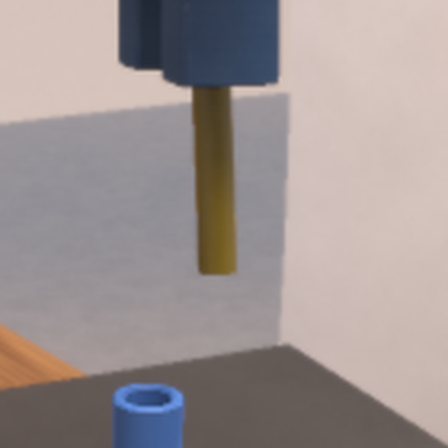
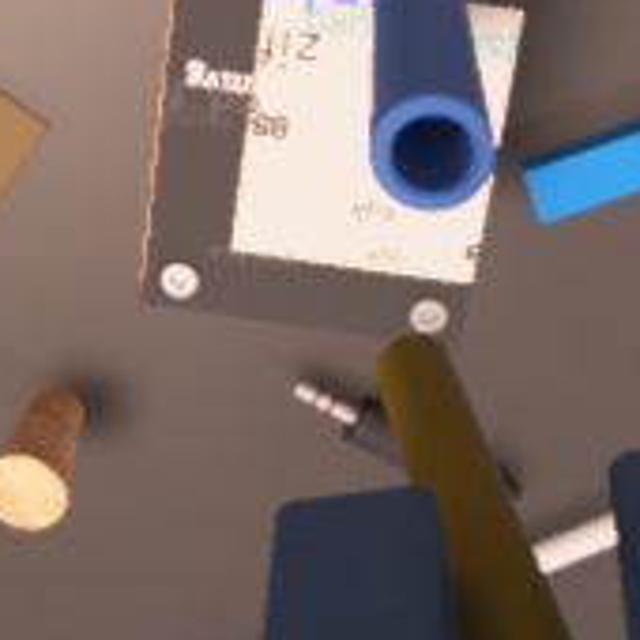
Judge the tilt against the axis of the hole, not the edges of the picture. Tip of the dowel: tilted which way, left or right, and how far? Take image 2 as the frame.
9° to the left
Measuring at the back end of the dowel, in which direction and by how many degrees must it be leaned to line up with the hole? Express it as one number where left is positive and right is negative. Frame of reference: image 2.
+9°
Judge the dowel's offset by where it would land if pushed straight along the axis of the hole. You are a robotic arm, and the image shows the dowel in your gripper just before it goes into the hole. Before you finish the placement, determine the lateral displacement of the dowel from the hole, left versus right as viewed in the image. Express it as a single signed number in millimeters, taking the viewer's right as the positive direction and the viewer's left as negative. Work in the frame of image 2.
-3.0 mm
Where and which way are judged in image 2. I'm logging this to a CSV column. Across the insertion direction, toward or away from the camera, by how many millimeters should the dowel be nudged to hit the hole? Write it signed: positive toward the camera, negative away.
11.1
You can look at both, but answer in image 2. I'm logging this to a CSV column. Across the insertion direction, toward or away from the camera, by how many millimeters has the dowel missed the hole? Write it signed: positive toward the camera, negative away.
-11.1
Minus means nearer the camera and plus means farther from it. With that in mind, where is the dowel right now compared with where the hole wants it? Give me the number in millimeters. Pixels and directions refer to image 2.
+11.1 mm
